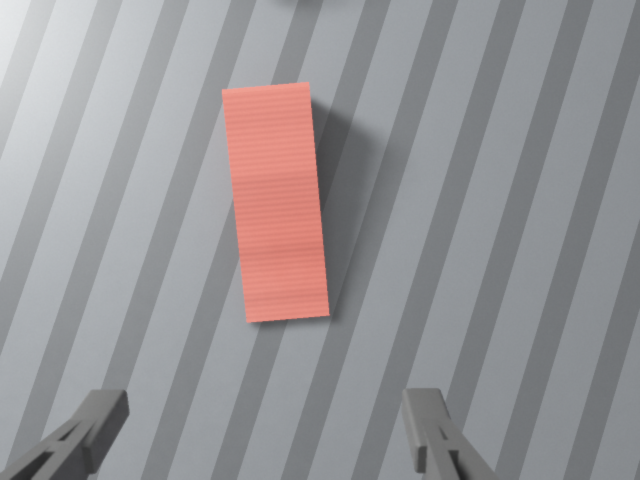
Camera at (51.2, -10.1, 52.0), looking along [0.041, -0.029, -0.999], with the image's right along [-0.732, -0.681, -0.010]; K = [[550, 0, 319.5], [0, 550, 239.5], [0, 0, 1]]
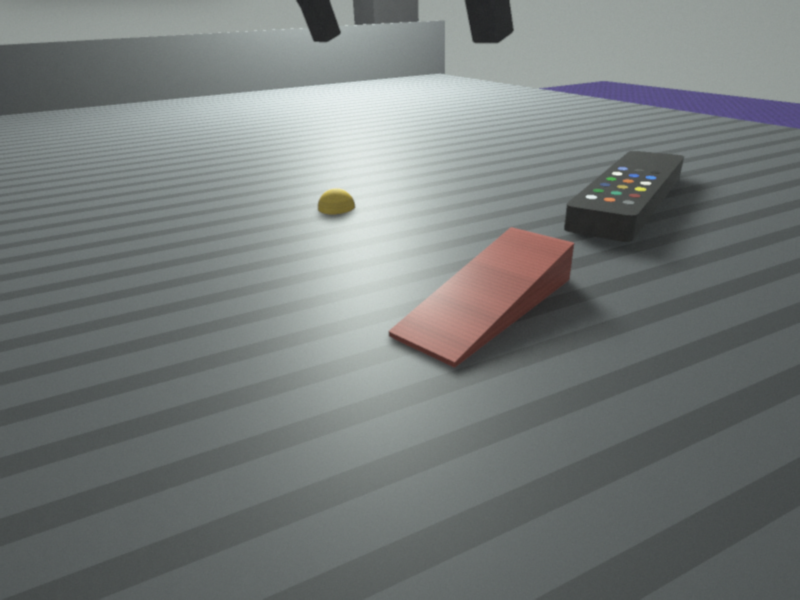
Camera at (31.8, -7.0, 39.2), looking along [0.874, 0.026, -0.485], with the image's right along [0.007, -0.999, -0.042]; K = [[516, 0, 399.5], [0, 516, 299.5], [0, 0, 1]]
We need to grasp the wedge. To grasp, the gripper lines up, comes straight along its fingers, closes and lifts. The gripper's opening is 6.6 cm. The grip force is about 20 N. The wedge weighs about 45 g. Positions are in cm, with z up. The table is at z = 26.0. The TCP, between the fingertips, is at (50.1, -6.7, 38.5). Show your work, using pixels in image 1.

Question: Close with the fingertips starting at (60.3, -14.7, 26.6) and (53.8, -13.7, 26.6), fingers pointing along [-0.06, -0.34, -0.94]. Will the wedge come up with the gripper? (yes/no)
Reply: Open fingertips: (250, 63) and (336, 173)
Their height above the table: 0.6 cm
Way in: clear.
The fingers overlap it by 1.8 cm from their tips.
They meet a corner or a slope.
That's too steep for friction to hold.
Answer: no
